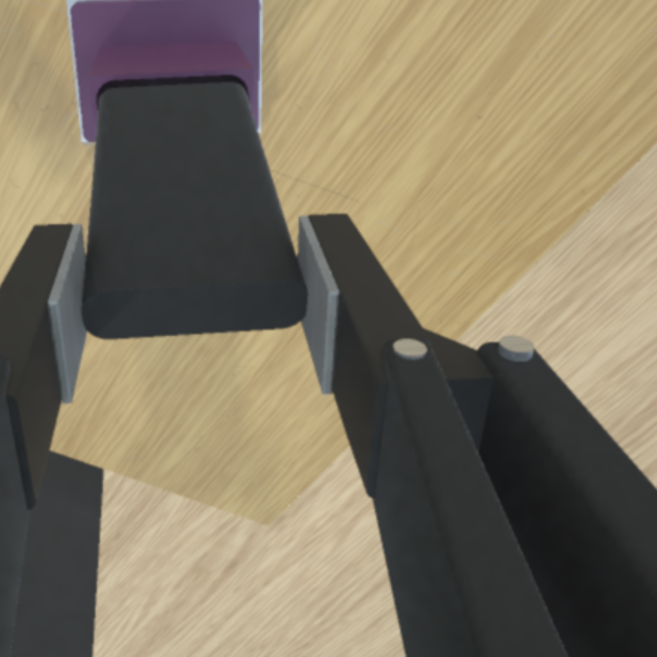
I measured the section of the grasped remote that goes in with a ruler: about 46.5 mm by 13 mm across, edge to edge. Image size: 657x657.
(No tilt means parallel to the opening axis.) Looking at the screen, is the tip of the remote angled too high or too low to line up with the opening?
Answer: Too high
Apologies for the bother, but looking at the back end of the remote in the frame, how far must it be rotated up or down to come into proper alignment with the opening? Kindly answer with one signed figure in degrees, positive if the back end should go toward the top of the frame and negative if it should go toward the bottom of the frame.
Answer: +11°
